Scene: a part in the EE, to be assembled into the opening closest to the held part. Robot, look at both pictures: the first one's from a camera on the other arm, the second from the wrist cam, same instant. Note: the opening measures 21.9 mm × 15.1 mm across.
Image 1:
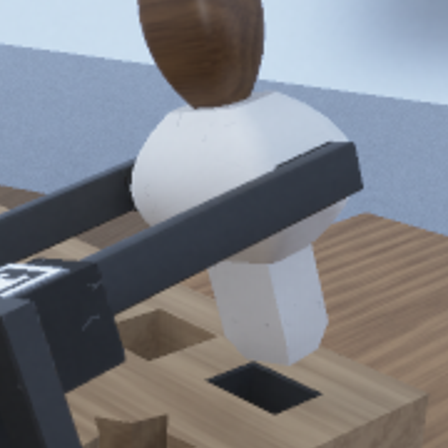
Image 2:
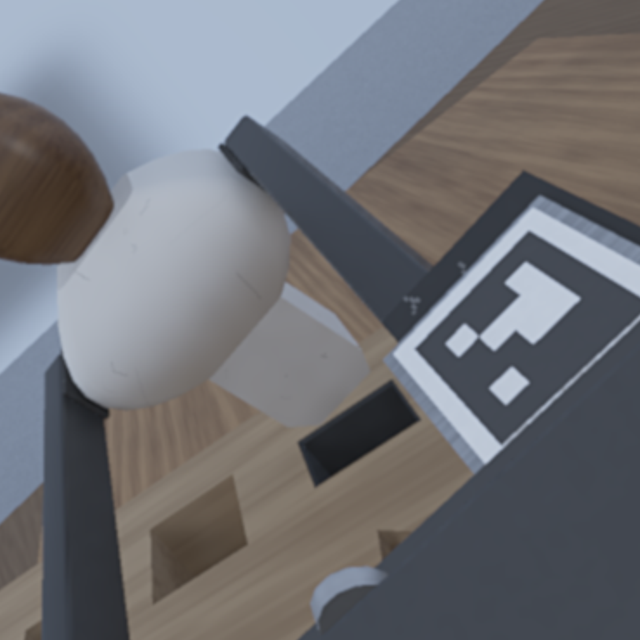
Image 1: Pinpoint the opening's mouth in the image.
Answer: (263, 387)
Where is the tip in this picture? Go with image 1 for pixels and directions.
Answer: (281, 353)
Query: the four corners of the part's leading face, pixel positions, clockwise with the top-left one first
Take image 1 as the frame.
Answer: (246, 359), (274, 342), (317, 348), (289, 365)
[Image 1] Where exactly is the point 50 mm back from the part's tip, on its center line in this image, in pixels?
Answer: (230, 141)
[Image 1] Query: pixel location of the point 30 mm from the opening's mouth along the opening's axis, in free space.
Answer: (270, 267)
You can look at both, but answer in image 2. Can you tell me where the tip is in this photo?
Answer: (336, 384)
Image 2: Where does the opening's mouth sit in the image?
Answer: (354, 431)
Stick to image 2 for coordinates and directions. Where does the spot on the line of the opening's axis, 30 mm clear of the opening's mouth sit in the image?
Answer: (258, 321)
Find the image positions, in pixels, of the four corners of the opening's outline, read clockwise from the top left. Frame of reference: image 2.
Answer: (300, 441), (389, 382), (416, 420), (317, 484)
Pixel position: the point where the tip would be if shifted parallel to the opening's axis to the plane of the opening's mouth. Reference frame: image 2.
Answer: (364, 416)
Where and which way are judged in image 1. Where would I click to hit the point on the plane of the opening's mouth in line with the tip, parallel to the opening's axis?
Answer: (279, 388)
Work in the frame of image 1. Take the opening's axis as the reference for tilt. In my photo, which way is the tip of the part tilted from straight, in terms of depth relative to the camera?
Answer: Toward the camera
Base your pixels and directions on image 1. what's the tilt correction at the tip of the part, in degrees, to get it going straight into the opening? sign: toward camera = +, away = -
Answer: -3°
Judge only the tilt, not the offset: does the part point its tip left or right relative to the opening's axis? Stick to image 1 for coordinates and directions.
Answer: Right
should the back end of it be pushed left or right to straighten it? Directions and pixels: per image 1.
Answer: right
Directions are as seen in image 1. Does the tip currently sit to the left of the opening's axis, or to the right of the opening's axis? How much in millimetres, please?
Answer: Right, 3.8 mm
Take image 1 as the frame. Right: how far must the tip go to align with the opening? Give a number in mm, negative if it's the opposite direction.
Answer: -3.8
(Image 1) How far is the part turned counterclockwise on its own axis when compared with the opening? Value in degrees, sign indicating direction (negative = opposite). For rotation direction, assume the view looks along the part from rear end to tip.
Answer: 0
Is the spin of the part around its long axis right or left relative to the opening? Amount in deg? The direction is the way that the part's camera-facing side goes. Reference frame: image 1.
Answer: 0°
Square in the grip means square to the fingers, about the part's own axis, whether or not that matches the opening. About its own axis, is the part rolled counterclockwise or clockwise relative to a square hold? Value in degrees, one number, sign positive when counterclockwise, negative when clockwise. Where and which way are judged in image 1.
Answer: 0
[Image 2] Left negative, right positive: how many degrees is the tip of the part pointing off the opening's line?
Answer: 15°
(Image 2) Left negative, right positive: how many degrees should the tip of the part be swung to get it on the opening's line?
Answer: -15°
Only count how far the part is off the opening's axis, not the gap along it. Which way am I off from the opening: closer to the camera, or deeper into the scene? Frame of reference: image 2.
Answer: Deeper into the scene.
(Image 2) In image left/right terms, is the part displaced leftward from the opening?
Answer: No
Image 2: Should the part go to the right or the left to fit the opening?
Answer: It should go to the left.
